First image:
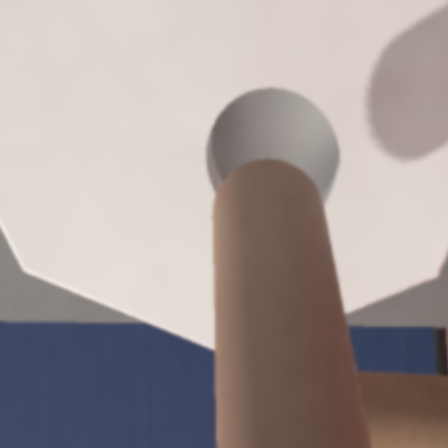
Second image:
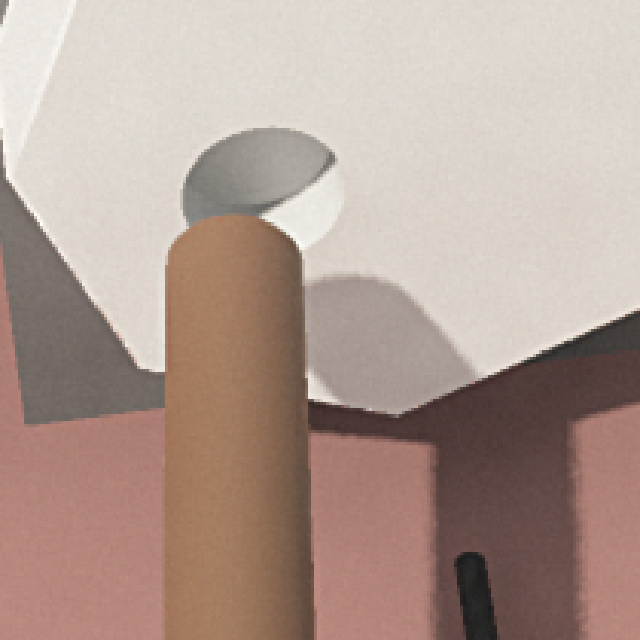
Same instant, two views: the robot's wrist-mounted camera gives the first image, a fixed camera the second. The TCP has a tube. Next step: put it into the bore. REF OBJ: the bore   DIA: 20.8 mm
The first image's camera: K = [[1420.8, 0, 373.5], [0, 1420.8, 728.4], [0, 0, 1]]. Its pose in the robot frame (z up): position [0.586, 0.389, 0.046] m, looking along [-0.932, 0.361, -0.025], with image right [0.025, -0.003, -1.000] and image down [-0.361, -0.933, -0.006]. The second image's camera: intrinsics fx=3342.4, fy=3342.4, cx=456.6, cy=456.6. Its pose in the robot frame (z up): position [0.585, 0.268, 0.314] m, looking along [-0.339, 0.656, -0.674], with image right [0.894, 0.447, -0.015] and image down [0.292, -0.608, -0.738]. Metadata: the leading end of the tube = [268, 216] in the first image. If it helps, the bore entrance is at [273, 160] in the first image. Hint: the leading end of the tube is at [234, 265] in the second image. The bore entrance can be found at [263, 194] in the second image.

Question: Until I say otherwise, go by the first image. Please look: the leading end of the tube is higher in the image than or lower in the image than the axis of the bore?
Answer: Lower

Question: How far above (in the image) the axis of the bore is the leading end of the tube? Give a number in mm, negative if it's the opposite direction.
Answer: -5.4

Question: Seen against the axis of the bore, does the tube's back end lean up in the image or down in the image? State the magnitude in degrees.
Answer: 6.8° down

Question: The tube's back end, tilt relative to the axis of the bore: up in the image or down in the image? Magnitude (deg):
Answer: 6.8° down

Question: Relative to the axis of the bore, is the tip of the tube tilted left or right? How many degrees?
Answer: 4.5° left
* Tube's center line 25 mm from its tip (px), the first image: [275, 281]
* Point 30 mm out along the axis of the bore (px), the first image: [263, 204]
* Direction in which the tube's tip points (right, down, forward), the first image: [-0.10, -0.63, 0.77]
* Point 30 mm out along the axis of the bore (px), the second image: [296, 348]
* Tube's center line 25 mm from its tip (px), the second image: [236, 413]
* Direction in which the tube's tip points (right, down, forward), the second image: [-0.05, -0.73, 0.68]
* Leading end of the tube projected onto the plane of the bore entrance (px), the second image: [221, 198]
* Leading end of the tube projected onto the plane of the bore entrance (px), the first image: [272, 196]

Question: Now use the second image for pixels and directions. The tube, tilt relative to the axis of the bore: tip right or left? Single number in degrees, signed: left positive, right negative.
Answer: -7.2
